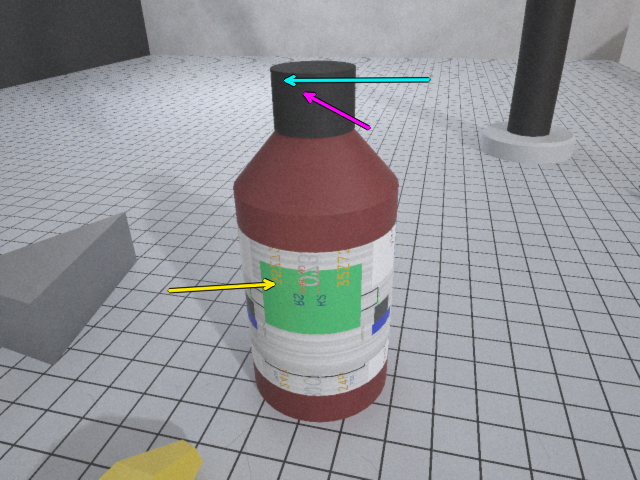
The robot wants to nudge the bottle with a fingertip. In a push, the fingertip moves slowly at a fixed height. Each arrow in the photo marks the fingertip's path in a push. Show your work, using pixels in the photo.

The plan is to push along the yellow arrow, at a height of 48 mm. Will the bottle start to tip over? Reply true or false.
Center of mass: [318, 268]
Path: [169, 290] to [272, 284]
The push is 48 mm up, and the edge of the base is 30 mm past the center of mass.
Tipping takes table friction over about 0.6, and most tables have less.
Answer: false
